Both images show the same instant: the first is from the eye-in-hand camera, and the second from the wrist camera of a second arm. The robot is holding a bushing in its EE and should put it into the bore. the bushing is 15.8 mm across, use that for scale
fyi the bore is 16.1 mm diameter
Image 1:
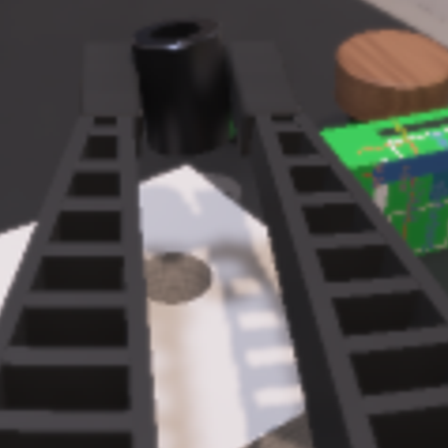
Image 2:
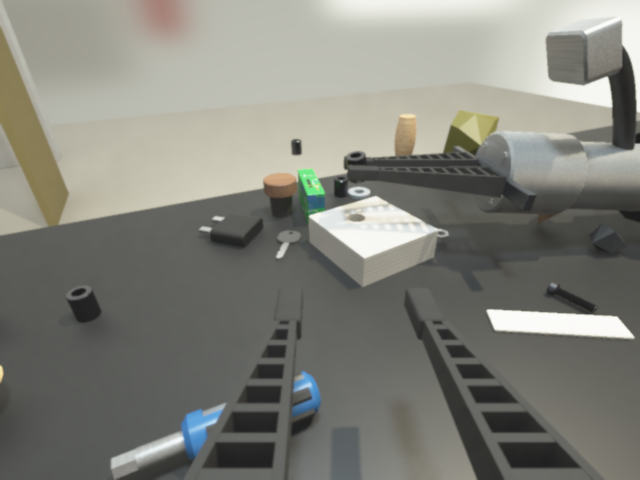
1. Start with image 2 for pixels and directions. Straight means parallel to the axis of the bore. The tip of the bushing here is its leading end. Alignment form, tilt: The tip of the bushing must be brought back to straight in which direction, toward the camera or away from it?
The tip must be brought back 8° toward the camera.

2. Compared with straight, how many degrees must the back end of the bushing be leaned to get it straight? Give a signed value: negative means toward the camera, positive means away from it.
+8°

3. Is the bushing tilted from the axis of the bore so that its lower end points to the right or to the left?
Right

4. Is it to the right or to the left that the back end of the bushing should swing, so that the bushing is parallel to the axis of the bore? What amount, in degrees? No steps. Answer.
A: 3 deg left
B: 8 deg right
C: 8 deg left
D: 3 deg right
B

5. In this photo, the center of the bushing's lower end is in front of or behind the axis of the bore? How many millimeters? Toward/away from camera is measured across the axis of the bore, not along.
3.3 mm behind

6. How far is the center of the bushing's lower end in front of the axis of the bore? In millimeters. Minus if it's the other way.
-3.3
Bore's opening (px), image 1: [173, 277]
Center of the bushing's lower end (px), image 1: [191, 137]
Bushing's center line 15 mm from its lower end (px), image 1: [179, 59]
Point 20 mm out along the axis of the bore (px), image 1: [173, 200]
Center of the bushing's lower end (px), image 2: [358, 178]
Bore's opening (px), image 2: [356, 217]
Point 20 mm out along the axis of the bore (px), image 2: [357, 196]
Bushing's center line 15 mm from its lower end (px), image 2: [356, 161]
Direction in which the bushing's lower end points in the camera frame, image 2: [0.17, 0.76, 0.63]
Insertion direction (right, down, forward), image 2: [0.02, 0.84, 0.54]
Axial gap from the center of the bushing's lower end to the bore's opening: 34.5 mm
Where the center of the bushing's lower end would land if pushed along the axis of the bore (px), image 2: [356, 216]
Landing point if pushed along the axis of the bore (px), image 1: [189, 278]
